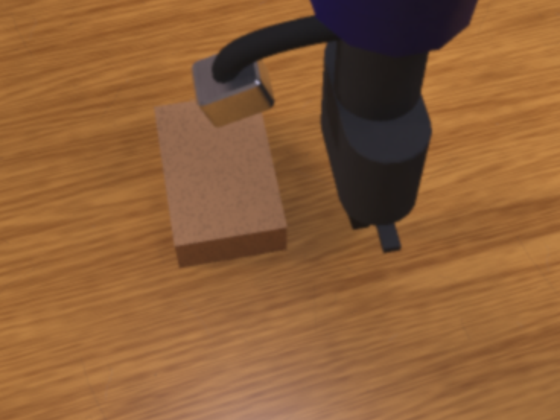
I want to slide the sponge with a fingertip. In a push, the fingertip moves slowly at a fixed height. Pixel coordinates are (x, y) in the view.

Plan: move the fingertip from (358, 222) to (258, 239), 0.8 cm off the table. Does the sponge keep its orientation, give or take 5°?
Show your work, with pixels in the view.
In the view, it goes mostly left.
The center of mass is at (219, 177). Projected to the push's height, it's at (220, 183).
The push's line passes below the center of mass.
Pushing left, below the center of mass, turns it clockwise.
Answer: No.
